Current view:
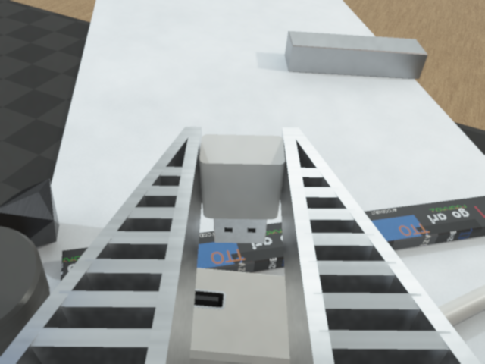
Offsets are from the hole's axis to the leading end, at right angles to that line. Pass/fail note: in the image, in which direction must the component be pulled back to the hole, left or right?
Left
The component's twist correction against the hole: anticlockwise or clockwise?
The twist correction is clockwise.
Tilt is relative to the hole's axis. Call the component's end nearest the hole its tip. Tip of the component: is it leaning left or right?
Right.
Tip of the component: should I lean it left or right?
Left.
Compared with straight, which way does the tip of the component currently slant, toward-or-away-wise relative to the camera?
Away from the camera
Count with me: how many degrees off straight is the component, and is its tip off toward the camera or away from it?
10 degrees, away from the camera.
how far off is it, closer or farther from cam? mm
closer, 5.9 mm
